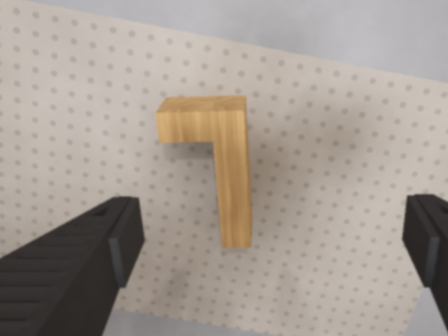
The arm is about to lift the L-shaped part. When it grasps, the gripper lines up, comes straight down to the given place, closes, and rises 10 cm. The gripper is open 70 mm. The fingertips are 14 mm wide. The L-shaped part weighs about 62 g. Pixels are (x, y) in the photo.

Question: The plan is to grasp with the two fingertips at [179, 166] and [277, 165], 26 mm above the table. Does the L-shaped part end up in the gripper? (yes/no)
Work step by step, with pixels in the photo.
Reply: Way in: clear.
The fingers overlap it by 6 mm from their tips.
Width at the pads: 21 mm
Once gripped, the pads press on it head-on.
Weight: about 62 g
Center of mass: [222, 159], 7 mm horizontally from the middle of where it's gripped
The pads can hold that.
Answer: yes
